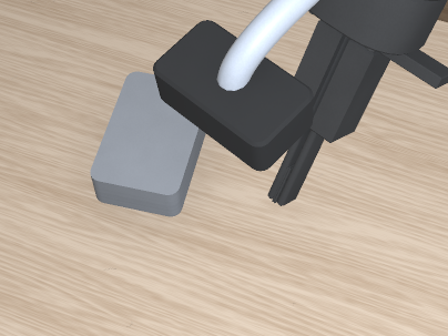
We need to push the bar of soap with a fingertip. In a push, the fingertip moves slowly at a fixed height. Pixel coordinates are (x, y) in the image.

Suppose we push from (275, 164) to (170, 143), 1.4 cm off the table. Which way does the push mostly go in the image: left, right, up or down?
left

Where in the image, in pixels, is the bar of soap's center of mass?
(153, 142)

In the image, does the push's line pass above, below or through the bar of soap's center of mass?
Through it

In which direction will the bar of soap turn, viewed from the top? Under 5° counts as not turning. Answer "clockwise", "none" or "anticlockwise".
none
